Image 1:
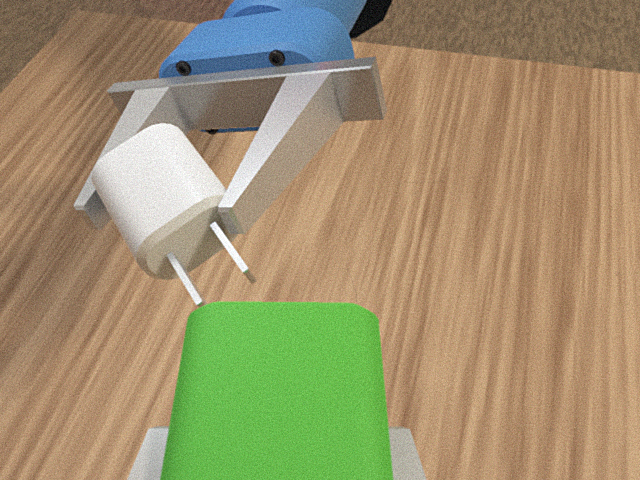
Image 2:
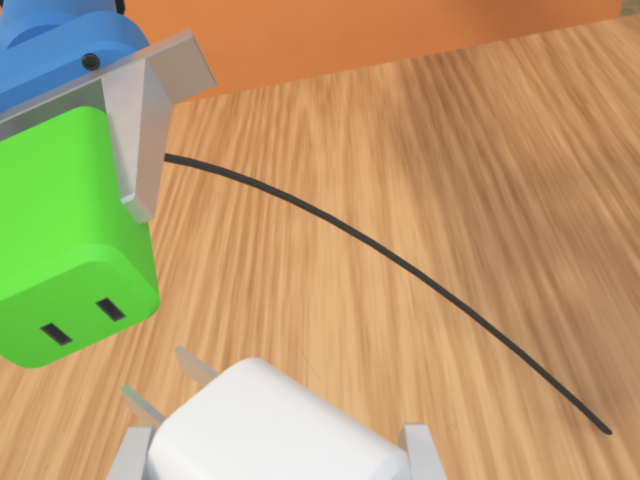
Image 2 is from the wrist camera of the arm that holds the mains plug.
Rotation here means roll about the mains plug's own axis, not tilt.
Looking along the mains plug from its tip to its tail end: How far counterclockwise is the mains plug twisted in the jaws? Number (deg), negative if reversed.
-9
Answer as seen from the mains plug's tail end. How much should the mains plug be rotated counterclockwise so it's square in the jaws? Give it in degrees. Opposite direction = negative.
-9
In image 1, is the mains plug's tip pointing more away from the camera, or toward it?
Toward
